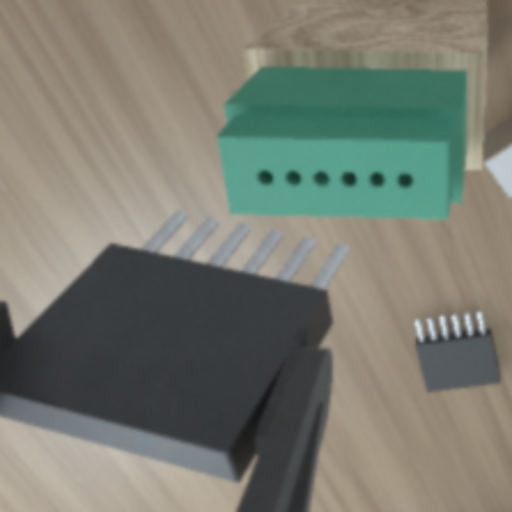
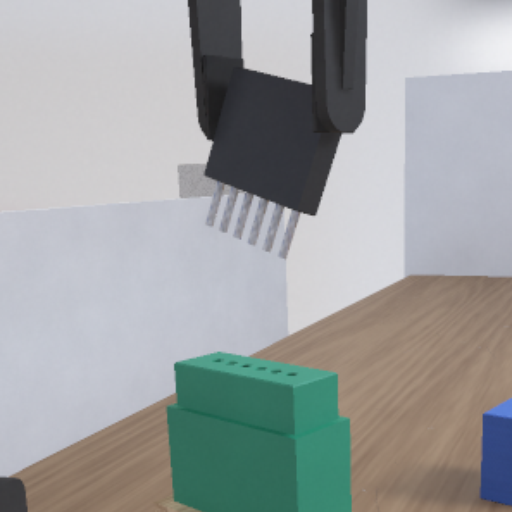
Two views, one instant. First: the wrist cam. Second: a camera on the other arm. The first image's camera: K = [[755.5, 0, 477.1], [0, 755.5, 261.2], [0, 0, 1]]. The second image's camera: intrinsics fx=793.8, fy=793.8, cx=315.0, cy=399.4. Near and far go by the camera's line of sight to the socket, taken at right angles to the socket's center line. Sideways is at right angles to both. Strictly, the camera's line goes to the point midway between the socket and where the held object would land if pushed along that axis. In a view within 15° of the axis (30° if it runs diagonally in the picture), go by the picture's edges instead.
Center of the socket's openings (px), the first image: (335, 179)
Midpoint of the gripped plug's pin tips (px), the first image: (260, 231)
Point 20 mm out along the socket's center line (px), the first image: (311, 229)
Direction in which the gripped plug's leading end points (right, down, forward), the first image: [0.28, -0.65, 0.71]
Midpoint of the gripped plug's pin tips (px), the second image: (244, 241)
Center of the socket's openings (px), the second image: (252, 367)
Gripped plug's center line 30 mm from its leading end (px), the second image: (283, 107)
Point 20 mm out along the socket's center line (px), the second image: (248, 285)
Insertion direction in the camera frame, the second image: [0.03, 0.96, 0.27]
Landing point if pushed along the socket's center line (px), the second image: (250, 373)
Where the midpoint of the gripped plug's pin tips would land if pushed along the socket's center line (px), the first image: (307, 151)
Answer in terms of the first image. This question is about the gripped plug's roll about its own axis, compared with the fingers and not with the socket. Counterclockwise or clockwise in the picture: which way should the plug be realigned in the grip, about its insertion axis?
clockwise
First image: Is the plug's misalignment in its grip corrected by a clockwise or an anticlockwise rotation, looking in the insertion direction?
Clockwise
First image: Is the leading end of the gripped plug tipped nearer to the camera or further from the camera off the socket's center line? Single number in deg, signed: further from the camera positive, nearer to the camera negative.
-18
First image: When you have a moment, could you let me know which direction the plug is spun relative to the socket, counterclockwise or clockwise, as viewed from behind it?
Clockwise
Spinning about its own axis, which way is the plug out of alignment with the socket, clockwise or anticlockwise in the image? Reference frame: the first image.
It's out clockwise.
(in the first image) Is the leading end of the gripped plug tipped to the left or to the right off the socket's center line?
Right
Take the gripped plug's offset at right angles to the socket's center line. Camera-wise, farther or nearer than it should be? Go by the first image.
Nearer
